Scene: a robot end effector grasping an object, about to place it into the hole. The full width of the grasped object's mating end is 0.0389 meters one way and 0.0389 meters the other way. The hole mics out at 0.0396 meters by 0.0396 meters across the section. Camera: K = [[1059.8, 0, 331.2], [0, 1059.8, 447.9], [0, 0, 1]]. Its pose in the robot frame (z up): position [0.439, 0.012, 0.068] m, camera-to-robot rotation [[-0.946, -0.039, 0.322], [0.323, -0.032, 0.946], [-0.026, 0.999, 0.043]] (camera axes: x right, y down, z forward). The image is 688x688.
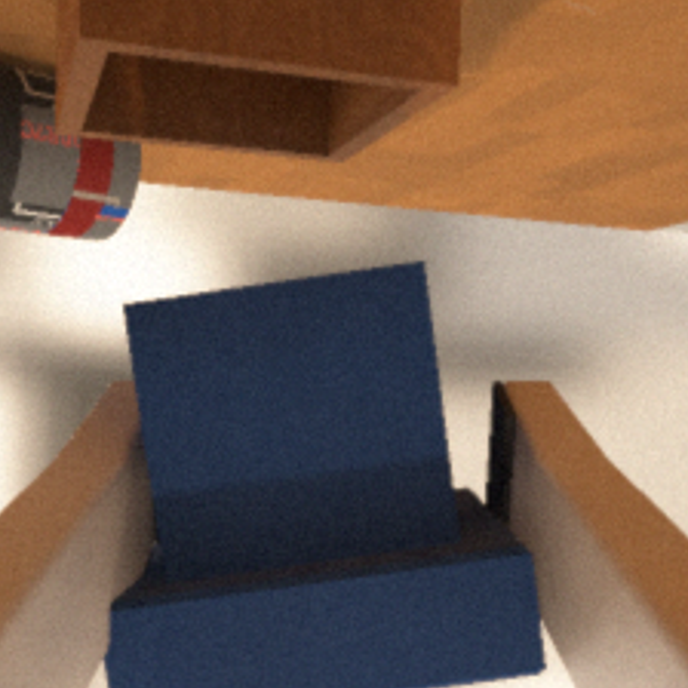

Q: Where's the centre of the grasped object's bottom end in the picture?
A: (279, 289)

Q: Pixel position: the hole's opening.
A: (236, 112)

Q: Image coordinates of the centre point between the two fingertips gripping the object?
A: (331, 442)

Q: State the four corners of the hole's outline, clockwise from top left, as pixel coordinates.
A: (108, 51), (421, 90), (328, 156), (80, 131)

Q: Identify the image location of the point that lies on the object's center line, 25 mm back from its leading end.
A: (304, 458)

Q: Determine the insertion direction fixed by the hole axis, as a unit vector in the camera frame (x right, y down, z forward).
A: [0.03, -1.00, -0.04]

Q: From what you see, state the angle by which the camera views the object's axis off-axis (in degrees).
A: 87

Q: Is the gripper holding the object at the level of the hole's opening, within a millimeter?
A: No

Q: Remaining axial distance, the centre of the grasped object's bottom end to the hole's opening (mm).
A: 24 mm

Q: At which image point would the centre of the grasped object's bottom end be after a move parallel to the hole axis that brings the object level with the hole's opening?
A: (284, 122)

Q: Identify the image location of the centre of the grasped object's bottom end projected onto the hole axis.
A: (232, 284)

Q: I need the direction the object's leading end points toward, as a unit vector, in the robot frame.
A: [0.14, -0.11, -0.98]

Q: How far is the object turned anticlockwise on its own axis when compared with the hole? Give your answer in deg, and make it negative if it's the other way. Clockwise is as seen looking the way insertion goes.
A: +18

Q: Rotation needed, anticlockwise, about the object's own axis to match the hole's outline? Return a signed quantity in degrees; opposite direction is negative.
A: -18

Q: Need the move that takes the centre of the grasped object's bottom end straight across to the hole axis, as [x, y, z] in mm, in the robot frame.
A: [4.7, -6.3, 0.0]

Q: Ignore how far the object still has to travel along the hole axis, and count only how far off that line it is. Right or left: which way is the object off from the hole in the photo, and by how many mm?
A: Right, 7 mm

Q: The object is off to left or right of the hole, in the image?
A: Right

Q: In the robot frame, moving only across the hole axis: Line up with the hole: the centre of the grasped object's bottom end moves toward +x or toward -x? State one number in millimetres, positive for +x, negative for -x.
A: +5

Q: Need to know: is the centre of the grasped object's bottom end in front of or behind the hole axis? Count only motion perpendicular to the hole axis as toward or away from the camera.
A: Behind

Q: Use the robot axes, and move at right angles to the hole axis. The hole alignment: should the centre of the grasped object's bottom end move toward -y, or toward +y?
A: -y

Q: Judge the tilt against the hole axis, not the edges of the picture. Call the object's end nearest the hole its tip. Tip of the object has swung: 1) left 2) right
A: 1

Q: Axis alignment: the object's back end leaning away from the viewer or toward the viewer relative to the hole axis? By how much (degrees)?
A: 3 degrees away

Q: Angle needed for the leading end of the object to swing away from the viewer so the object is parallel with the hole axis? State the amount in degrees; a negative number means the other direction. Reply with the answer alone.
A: +3

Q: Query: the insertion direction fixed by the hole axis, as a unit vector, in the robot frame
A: [0.00, 0.00, -1.00]
